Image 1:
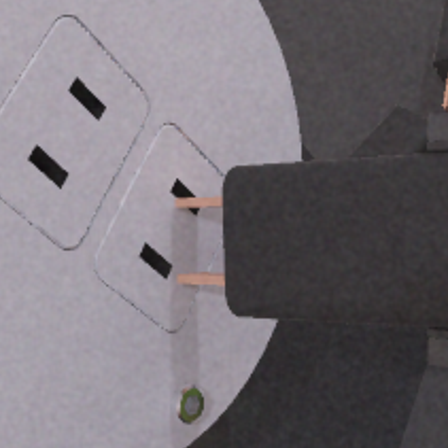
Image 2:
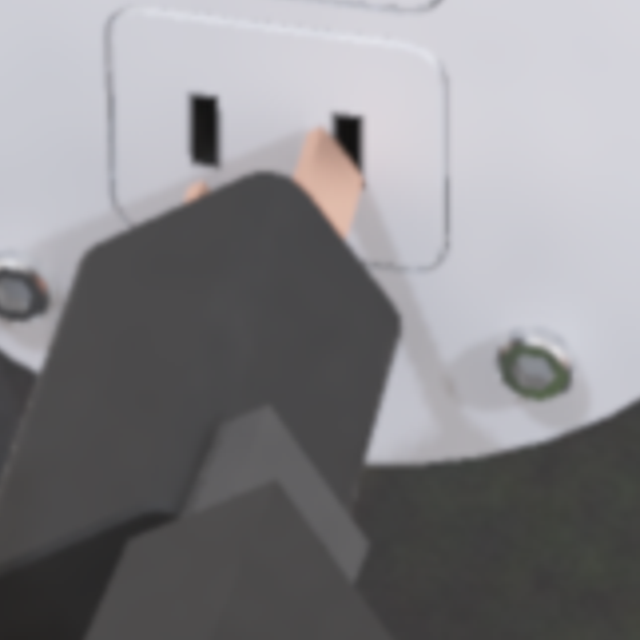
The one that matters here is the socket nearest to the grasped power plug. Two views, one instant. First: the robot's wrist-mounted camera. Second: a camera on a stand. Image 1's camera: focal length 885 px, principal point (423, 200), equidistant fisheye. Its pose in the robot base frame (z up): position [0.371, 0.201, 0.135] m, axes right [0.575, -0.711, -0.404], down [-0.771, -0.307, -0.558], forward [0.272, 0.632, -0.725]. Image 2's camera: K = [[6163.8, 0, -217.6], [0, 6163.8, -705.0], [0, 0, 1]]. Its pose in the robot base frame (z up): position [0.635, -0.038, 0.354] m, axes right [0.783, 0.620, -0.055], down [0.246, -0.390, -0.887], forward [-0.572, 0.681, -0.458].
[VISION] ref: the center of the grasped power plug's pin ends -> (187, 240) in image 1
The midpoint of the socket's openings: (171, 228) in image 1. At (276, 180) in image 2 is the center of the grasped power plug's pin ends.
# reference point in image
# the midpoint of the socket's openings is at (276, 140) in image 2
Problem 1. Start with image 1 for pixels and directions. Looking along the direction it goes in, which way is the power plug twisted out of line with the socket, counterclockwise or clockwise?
It's twisted 33.9° counterclockwise out of line.
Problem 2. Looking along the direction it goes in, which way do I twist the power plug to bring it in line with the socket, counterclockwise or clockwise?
Twist it 33.9° clockwise.
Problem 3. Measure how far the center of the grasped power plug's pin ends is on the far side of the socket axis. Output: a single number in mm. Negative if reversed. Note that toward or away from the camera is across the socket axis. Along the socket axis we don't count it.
3
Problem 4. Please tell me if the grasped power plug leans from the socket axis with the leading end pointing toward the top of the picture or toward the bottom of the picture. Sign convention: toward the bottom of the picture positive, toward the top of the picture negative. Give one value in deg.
2.9
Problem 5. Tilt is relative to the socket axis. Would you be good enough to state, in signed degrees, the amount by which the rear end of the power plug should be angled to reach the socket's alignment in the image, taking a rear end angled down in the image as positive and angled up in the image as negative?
+2.9°
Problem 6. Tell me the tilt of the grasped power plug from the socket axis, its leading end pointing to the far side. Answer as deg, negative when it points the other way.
-1.6
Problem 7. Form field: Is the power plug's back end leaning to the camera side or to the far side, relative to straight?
The back end leans 1.6° to the far side.
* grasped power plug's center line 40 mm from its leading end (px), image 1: (389, 239)
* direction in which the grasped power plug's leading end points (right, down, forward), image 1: [-0.88, 0.03, 0.47]
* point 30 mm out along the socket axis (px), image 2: (187, 347)
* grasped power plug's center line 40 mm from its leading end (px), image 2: (185, 467)
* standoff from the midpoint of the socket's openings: 1 mm
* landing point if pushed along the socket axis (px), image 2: (278, 177)
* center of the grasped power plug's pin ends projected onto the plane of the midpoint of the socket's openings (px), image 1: (184, 240)
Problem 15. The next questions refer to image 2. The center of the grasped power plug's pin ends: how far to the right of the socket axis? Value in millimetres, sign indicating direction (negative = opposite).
1
